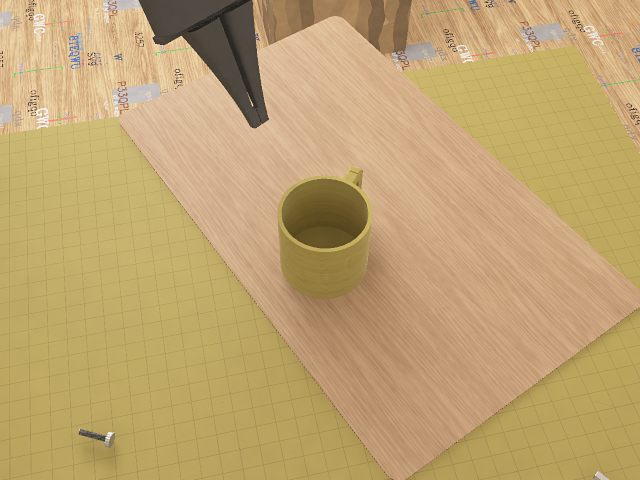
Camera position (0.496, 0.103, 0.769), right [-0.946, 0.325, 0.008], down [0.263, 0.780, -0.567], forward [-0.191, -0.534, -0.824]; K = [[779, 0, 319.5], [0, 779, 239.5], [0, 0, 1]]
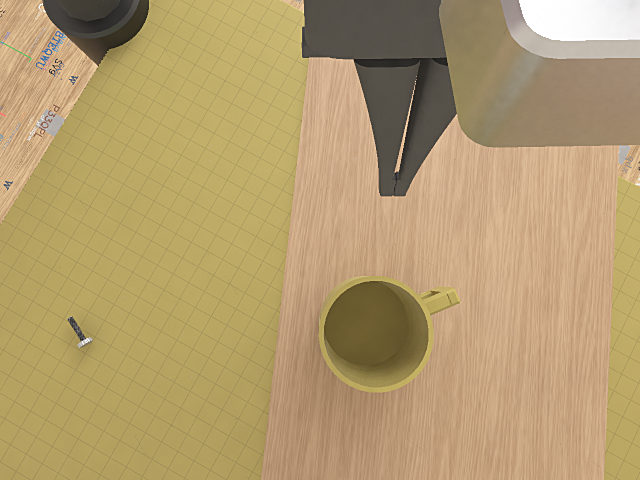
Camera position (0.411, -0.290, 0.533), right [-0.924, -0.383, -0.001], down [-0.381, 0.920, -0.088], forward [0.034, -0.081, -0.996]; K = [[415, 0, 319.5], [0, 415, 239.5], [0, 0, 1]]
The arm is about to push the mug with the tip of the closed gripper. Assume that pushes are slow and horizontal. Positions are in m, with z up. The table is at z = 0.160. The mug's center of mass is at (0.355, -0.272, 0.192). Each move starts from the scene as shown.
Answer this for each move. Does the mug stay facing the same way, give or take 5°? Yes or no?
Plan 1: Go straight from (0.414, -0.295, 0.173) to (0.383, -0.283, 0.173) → Yes
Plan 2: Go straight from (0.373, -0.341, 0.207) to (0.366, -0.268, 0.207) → No
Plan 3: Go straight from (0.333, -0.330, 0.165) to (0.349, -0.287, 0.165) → Yes
